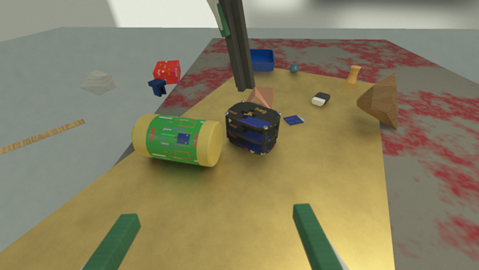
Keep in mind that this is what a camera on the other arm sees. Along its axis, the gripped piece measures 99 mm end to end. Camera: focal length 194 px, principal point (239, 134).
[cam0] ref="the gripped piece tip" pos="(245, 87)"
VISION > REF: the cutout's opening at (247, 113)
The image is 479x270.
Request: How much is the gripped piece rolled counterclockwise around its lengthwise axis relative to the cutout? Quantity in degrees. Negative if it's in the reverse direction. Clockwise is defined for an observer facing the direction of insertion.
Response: +1.4
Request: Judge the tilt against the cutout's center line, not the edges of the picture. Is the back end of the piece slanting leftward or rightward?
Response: It slants leftward.
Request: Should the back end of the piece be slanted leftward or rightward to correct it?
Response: It should be slanted rightward.
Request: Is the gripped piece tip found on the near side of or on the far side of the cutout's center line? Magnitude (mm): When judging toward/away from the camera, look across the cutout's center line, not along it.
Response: Can't tell exactly from this view: somewhere between 1 mm to the near side and 11 mm to the far side. I'd look again from closer, or from another side.
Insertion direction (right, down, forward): [0.01, 0.78, 0.63]
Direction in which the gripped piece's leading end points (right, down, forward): [0.19, 0.75, 0.63]
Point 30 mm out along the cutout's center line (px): (248, 94)
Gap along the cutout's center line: 40 mm
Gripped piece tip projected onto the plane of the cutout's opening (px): (245, 112)
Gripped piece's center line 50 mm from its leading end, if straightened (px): (246, 46)
